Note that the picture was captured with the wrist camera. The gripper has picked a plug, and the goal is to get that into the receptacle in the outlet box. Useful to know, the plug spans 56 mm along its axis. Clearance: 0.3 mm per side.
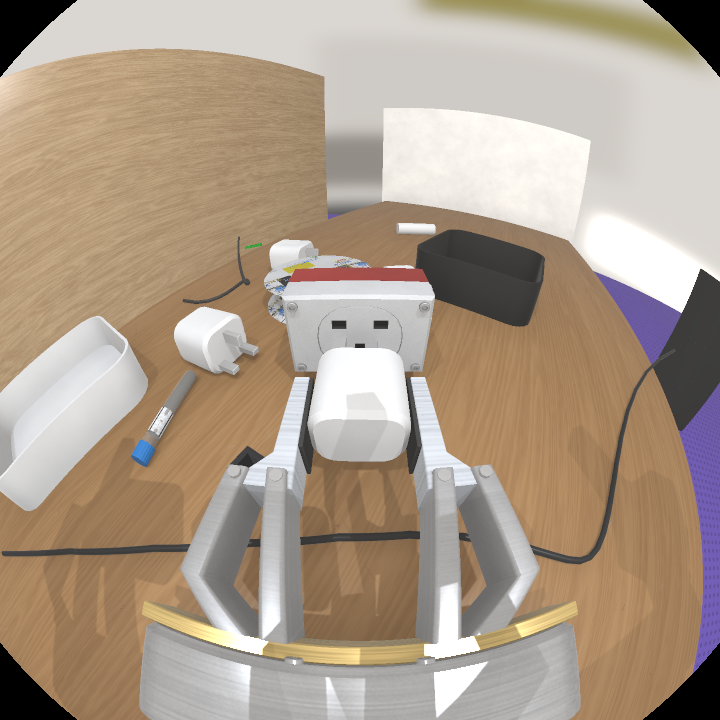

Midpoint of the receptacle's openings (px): (360, 339)
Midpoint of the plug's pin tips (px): (361, 353)
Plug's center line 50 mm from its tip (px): (359, 430)
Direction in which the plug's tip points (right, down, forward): [0.02, -0.64, 0.77]
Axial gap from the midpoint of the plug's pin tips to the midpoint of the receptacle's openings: 6.7 mm
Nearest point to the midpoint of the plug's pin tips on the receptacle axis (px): (360, 346)
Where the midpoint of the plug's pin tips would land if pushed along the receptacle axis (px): (361, 346)

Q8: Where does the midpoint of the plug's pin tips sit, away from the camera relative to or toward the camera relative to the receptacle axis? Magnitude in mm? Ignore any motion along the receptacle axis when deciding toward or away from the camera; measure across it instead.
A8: Away, 4.8 mm

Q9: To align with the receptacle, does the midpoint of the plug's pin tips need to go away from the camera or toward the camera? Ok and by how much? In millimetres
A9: Toward, 4.8 mm
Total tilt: 1°
